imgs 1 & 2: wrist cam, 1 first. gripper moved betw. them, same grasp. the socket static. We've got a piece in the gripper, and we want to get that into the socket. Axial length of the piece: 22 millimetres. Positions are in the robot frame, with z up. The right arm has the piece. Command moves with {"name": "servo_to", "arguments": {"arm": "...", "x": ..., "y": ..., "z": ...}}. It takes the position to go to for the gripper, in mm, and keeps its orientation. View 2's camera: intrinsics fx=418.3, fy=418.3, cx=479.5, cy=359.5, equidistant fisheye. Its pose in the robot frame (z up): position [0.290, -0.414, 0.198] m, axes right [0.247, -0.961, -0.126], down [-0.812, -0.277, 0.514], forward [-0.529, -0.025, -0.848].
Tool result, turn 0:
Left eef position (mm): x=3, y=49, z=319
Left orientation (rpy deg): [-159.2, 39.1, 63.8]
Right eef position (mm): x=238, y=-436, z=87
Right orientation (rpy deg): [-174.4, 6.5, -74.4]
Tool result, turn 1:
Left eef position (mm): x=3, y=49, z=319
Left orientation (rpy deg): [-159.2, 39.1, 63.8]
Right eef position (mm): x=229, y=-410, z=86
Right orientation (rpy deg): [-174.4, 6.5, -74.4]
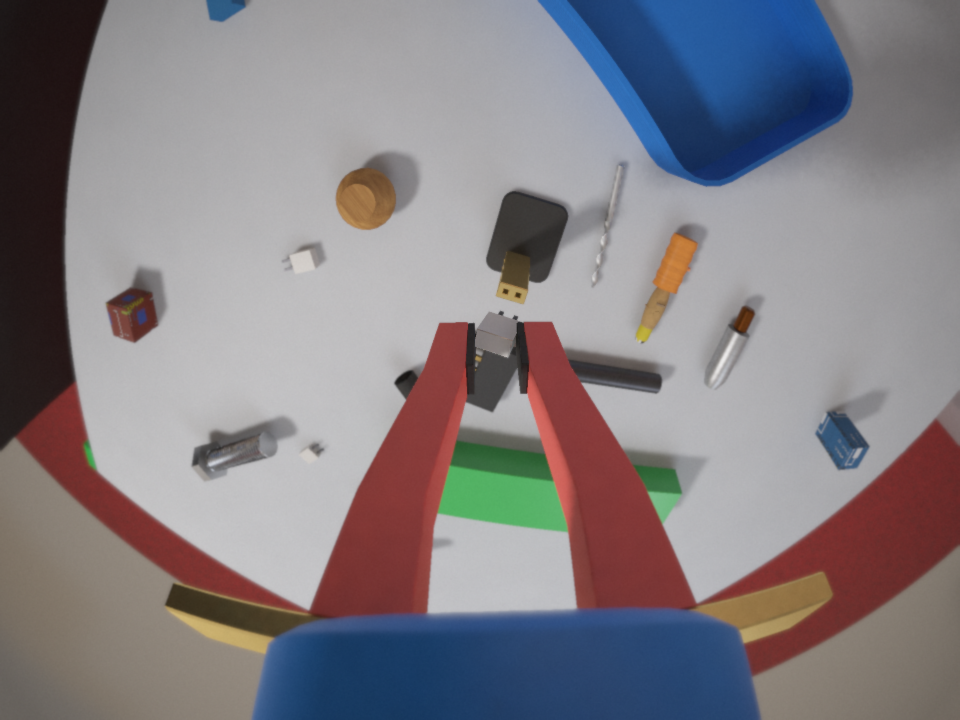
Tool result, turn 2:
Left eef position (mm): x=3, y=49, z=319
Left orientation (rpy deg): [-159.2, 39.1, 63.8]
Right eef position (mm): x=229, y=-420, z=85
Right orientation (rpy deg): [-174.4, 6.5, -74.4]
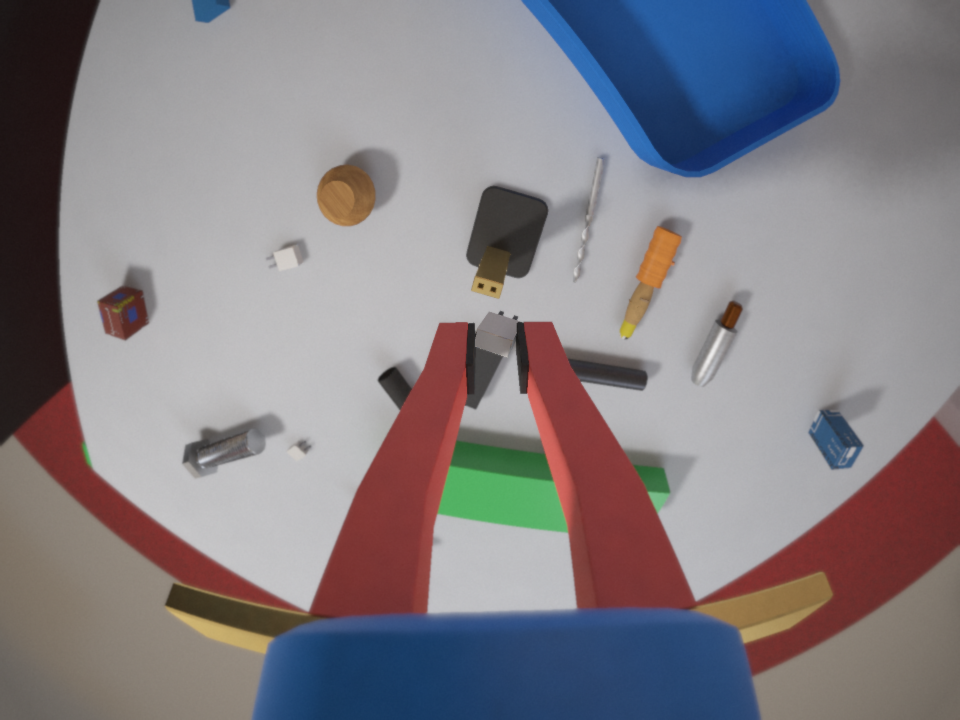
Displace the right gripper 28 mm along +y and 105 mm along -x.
{"name": "servo_to", "arguments": {"arm": "right", "x": 124, "y": -392, "z": 85}}
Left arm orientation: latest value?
[-159.2, 39.1, 63.8]
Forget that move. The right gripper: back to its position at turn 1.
{"name": "servo_to", "arguments": {"arm": "right", "x": 229, "y": -410, "z": 86}}
